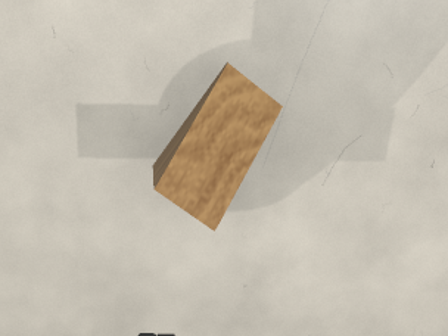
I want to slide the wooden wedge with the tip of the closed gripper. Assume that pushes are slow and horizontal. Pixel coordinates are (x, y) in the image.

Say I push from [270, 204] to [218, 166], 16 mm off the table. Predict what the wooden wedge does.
It slides along with almost no turn.
